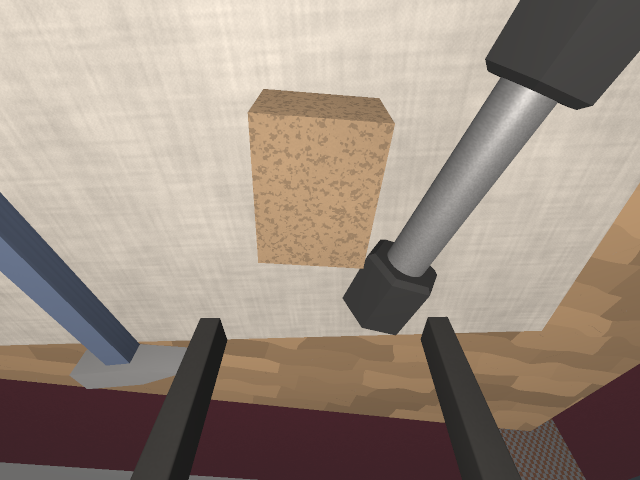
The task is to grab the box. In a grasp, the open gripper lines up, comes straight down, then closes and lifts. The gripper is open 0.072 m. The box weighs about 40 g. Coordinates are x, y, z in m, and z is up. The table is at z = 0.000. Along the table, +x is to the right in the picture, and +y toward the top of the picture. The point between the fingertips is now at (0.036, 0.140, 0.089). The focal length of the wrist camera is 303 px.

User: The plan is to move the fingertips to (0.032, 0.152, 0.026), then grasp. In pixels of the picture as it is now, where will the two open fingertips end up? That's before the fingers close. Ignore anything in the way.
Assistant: (242, 207) and (386, 206)

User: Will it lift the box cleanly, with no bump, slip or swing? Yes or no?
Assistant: Yes
